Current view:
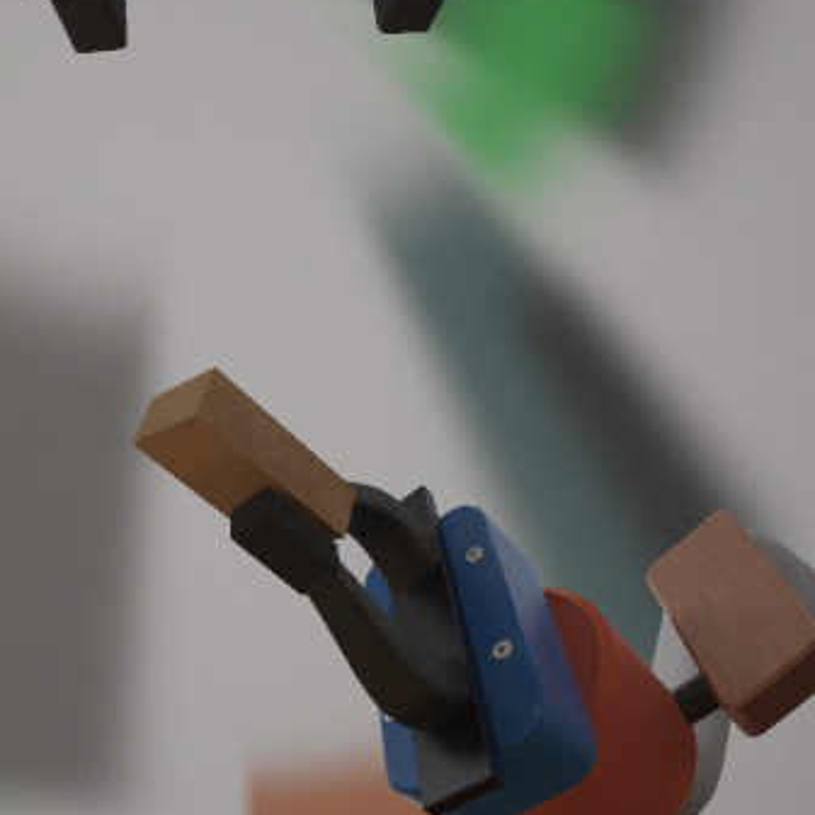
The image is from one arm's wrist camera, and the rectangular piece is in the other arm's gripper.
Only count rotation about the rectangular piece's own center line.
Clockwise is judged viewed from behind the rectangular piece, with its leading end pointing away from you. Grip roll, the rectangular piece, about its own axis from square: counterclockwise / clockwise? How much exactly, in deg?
Counterclockwise, 24 degrees
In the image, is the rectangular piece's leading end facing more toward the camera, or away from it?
Toward
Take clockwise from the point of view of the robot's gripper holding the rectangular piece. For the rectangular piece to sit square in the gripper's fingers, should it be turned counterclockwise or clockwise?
Clockwise
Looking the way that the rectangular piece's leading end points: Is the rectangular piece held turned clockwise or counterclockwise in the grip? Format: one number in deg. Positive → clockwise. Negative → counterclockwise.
-24
